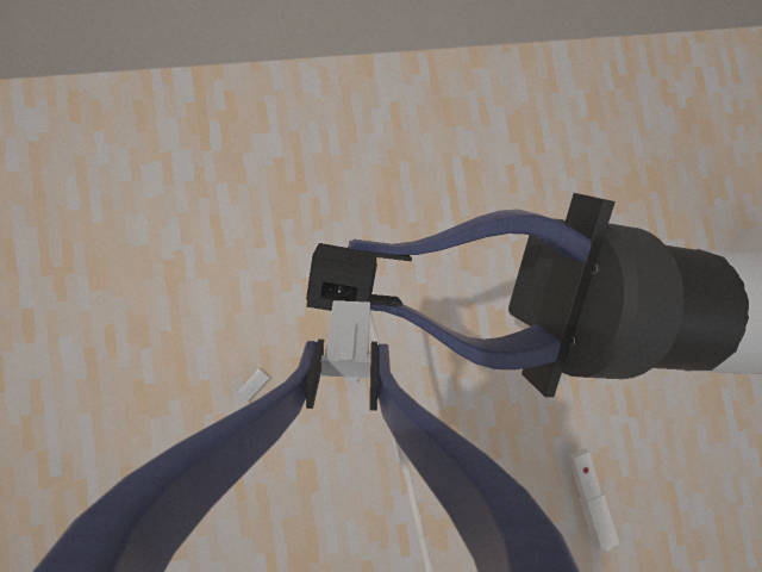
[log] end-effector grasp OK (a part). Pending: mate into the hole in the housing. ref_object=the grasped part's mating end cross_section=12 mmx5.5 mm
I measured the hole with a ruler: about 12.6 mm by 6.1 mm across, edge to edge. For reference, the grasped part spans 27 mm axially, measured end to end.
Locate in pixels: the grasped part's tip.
(351, 307)
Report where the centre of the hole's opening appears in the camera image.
(339, 292)
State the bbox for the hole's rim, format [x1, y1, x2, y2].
[319, 281, 358, 303]
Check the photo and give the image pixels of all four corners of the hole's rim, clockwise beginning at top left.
(322, 281), (358, 287), (355, 303), (319, 297)
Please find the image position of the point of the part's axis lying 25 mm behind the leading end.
(346, 362)
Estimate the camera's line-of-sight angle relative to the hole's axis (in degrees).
18°
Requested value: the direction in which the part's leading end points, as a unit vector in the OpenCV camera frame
[0.01, -0.56, 0.83]
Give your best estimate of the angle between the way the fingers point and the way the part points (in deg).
19°
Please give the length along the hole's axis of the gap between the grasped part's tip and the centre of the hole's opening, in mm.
12.3 mm
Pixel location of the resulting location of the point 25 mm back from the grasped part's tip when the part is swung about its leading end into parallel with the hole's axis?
(347, 338)
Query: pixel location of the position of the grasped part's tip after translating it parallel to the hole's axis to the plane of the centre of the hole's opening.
(353, 295)
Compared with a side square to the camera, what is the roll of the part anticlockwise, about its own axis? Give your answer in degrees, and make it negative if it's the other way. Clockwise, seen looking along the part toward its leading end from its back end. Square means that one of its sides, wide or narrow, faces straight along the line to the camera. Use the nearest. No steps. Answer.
3
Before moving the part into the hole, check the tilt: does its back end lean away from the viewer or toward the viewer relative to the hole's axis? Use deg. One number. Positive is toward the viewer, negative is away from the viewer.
-18
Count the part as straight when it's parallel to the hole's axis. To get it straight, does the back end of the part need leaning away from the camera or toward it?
Toward the camera
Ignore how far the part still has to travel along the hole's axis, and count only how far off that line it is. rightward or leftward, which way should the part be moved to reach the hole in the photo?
leftward
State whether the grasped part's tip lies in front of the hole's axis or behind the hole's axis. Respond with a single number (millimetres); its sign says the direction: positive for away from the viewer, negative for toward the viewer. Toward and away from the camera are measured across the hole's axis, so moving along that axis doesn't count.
0.2
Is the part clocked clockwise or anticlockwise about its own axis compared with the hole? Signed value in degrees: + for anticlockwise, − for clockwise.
7
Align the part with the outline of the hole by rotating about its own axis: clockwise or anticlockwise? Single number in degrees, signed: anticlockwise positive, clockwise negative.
-7
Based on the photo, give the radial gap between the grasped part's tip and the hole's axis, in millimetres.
5.1 mm
